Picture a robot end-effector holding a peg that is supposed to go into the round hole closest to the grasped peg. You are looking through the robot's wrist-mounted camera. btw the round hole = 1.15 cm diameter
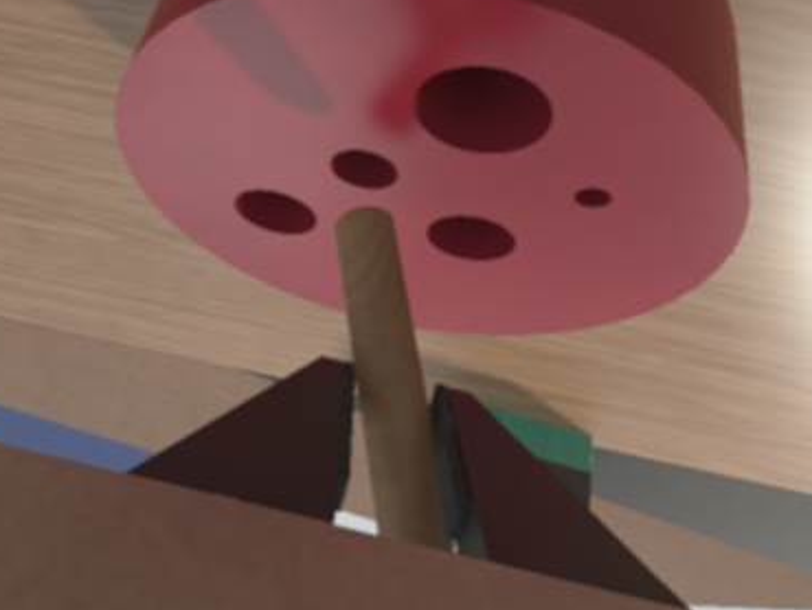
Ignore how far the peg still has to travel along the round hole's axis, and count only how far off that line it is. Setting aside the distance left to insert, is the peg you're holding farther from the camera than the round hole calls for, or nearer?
Nearer

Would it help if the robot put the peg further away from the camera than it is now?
Yes

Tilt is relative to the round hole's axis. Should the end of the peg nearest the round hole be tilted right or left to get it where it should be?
right

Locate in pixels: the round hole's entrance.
[363, 170]

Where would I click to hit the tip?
[363, 218]

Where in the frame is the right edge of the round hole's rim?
[398, 177]

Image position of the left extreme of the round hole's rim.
[329, 162]

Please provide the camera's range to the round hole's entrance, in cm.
12.7 cm

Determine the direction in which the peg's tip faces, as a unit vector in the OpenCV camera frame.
[-0.14, -0.85, 0.50]

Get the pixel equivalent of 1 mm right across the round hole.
6.1

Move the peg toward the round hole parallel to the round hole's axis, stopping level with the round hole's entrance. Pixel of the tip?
[374, 167]
